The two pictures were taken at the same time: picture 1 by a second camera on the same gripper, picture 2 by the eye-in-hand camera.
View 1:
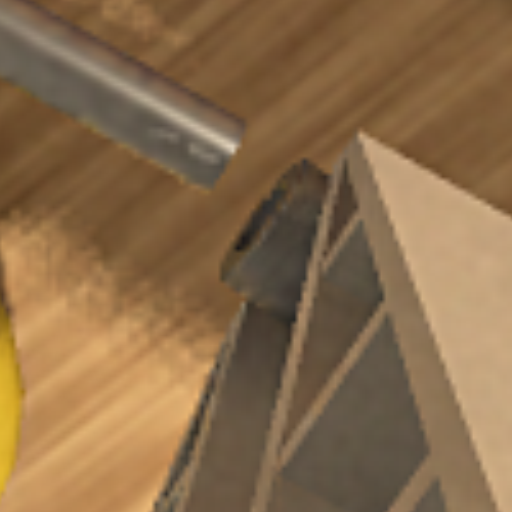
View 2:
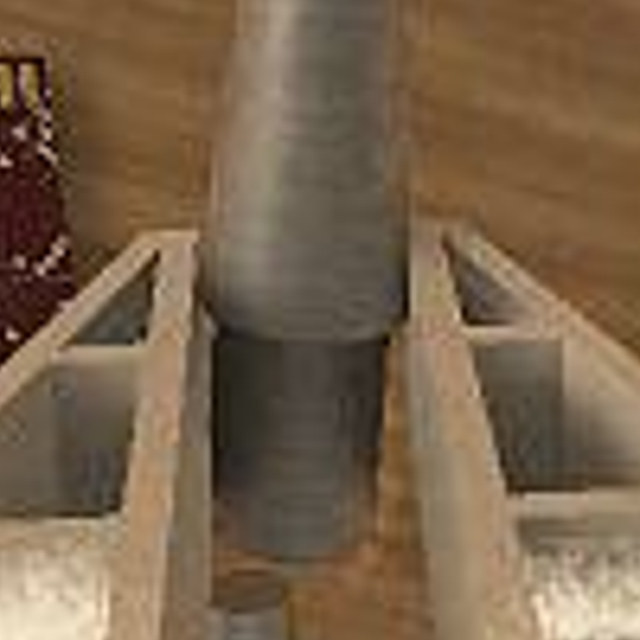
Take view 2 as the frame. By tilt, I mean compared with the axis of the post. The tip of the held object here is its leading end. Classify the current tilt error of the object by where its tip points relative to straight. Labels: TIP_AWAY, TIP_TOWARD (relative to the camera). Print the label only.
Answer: TIP_AWAY

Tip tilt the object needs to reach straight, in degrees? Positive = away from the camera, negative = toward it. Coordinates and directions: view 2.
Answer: -2°

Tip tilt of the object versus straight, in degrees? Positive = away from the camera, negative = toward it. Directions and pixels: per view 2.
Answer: +2°

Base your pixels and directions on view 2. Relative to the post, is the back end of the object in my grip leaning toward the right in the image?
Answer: Yes

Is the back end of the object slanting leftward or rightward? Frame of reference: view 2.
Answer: It slants rightward.

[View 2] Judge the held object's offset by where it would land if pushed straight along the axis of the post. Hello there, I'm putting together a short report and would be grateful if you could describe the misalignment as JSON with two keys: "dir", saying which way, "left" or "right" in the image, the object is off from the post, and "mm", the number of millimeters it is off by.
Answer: {"dir": "right", "mm": 3.3}

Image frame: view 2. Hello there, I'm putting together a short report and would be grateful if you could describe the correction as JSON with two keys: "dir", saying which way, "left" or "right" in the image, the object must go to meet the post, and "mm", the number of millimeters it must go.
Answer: {"dir": "left", "mm": 3.3}
